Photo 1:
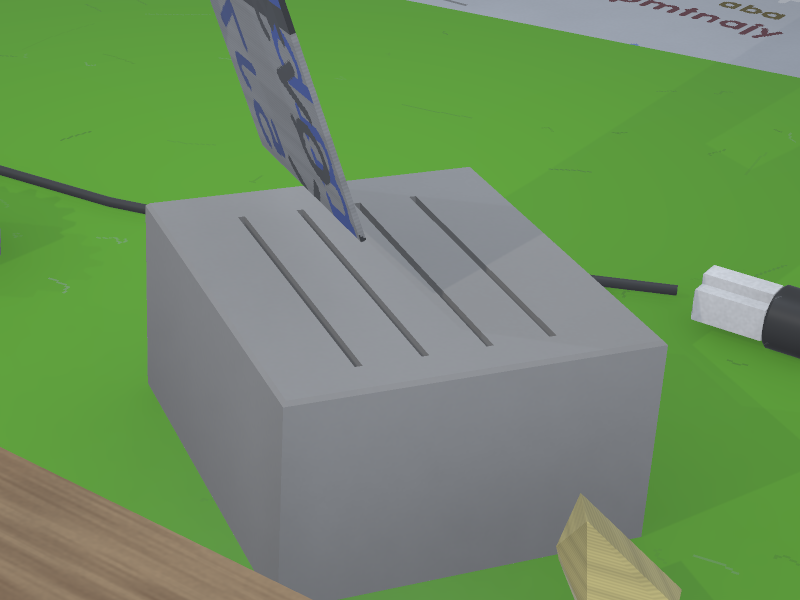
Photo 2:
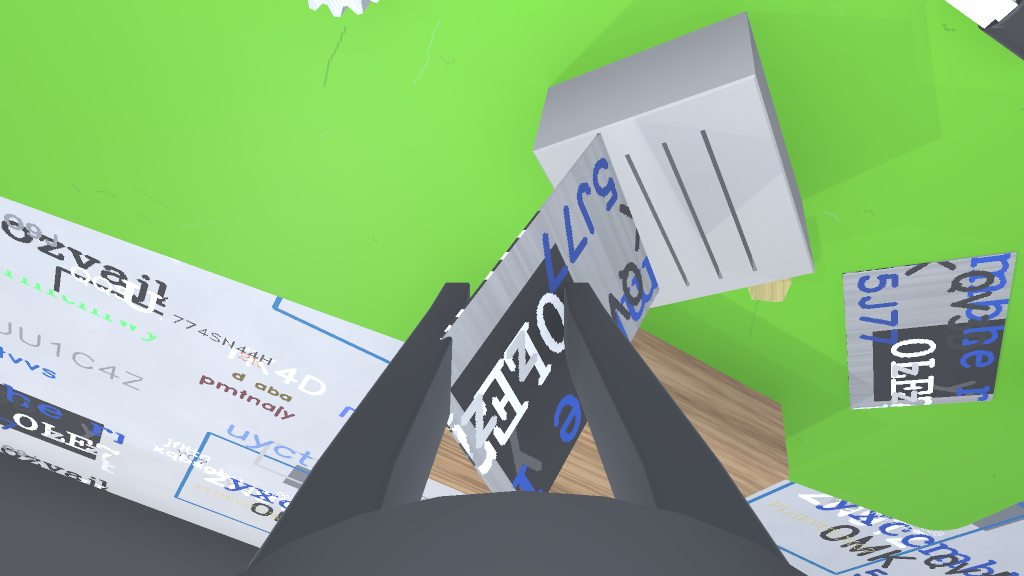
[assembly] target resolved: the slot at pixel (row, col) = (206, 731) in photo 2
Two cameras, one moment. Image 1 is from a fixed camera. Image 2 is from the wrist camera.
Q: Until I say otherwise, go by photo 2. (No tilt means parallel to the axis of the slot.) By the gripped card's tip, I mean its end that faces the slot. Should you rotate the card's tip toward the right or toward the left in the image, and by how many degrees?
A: Toward the left, 19.6°
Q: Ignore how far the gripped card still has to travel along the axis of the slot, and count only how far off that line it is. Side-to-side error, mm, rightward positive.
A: -27 mm
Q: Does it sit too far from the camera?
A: No.
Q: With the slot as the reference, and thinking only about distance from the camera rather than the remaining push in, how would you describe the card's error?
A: Closer to the camera than the target
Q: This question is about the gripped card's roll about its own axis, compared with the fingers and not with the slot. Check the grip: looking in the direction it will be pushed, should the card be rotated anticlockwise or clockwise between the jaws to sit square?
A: It should be rotated clockwise between the jaws.
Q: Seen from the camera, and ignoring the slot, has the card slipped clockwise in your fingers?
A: No
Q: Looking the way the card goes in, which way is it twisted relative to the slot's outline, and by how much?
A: Clockwise, 2.0°
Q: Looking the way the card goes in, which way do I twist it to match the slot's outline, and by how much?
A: Counterclockwise, 2.0°
